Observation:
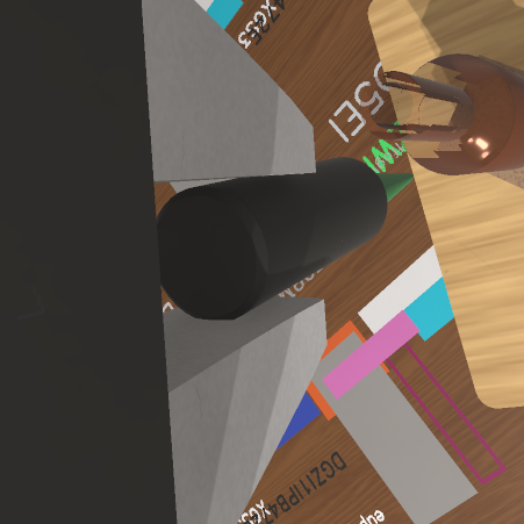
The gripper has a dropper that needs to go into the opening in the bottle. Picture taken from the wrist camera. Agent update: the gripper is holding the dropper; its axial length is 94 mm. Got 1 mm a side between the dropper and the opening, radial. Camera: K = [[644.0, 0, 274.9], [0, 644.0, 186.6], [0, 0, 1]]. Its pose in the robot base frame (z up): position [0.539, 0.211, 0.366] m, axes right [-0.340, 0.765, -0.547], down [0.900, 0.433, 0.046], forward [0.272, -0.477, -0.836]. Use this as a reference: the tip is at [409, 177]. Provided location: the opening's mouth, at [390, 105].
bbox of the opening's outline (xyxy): [368, 81, 412, 129]
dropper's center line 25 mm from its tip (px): [378, 189]
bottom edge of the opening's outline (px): [389, 129]
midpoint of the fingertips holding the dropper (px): [266, 236]
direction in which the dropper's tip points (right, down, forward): [0.45, -0.12, 0.88]
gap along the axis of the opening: 11 mm
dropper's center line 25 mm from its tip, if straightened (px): [366, 180]
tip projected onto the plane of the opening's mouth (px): [424, 175]
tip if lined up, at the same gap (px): [373, 102]
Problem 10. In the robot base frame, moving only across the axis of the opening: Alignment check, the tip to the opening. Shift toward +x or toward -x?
-x
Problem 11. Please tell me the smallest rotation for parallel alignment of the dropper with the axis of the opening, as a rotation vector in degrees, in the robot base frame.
[7, -1, 0]
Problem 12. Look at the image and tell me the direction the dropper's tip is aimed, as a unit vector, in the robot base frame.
[-0.02, -0.13, -0.99]
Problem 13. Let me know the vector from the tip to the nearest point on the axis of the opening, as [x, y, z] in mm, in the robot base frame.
[-13.3, -16.6, 0.0]
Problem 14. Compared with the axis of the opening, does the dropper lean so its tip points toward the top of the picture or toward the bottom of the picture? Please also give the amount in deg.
3.7° up
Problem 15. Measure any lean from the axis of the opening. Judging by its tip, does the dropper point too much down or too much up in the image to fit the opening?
up
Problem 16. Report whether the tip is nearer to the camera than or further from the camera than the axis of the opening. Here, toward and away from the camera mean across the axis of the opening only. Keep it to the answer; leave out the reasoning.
nearer
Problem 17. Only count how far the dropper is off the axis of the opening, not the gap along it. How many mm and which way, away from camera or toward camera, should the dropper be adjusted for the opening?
11 mm away from the camera.
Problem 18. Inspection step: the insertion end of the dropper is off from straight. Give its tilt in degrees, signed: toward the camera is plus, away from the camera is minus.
-6.3°
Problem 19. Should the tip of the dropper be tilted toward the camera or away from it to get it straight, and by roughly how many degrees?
Toward the camera, 6.3°
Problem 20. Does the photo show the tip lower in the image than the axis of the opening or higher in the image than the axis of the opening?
lower
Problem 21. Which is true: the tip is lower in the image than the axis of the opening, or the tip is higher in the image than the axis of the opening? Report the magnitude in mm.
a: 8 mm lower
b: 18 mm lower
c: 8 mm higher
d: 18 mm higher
b
